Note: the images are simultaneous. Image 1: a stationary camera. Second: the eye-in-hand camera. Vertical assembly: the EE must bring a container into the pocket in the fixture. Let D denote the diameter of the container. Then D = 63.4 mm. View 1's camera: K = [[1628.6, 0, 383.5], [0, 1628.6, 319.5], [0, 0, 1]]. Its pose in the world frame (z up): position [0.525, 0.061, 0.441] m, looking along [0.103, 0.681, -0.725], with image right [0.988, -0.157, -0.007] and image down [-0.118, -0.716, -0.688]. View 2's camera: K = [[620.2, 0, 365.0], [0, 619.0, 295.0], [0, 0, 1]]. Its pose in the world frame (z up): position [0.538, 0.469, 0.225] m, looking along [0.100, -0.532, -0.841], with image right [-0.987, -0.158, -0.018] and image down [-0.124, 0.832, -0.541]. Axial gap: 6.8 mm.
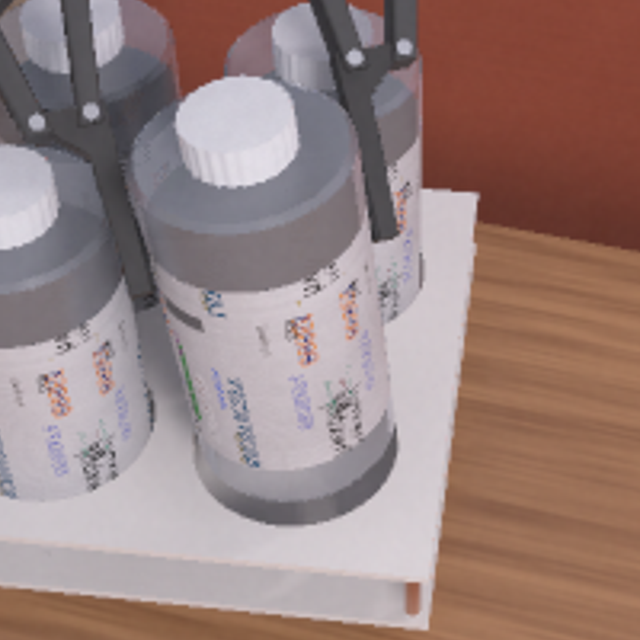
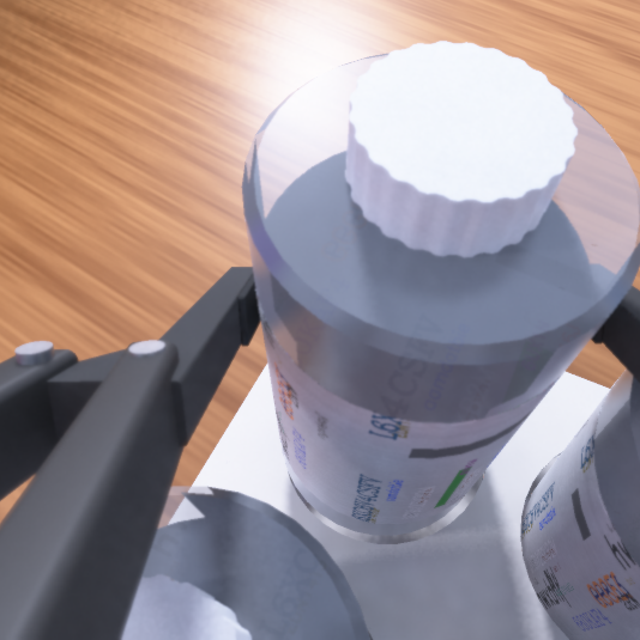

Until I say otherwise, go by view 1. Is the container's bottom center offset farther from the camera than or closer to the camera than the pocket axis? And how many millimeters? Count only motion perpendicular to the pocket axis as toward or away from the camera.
Farther, 1.3 mm

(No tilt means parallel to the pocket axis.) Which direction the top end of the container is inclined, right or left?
It is inclined to the left.

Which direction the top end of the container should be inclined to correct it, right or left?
It should be inclined to the right.
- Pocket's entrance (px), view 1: (295, 443)
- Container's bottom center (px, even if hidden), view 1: (297, 426)
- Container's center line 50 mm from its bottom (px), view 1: (276, 321)
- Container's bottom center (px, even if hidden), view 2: (381, 432)
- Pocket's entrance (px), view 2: (385, 436)
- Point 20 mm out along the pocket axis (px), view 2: (386, 413)
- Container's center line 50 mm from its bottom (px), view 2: (398, 364)
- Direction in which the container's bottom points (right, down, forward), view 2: [-0.06, 0.52, 0.85]
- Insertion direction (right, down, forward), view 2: [0.02, 0.54, 0.84]
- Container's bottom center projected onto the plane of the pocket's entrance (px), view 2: (381, 439)
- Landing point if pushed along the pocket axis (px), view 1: (298, 439)
